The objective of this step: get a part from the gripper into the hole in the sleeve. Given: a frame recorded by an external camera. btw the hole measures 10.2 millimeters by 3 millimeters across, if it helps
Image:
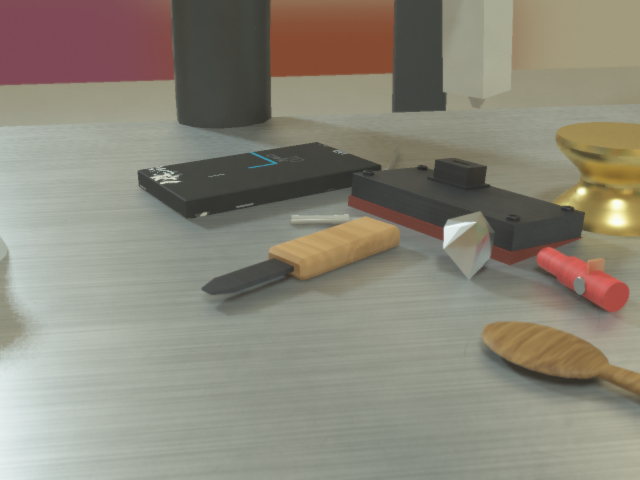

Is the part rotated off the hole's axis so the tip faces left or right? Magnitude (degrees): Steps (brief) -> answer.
Tip at [476, 107]
30 mm back along its center line: [477, 41]
If it were straight, that would be at [485, 40]
The difference has a component of 7.9 px left
At about 2.27 px/mm, that's 7.9 / 2.27 = 3.5 mm
Its back end leans asin(3.5 / 30) = 7° that way, so its tip points right
=> 7° right
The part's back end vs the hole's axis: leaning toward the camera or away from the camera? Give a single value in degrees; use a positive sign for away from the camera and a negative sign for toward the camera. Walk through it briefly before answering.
If it were straight, the part would be seen about 84° from end-on
It's seen about 75° from end-on
Its back end leans 84 - 75 = 9° toward the camera, so its tip points away from the camera
=> -9
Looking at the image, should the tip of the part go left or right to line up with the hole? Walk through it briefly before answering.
Tip at [476, 107], hole at [460, 162]
Gap along the axis ≈ 28.7 mm
Pushed straight in, it lands at [468, 169]
Its miss has a component of 8.3 px right
Scale that way ≈ 2.11 px/mm
Offset = 8.3 / 2.11 = 3.9 mm
=> Left
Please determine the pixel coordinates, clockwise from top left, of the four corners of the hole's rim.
[451, 160], [455, 160], [470, 164], [466, 165]
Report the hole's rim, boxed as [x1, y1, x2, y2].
[451, 160, 470, 165]
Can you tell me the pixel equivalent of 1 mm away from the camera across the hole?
0.4
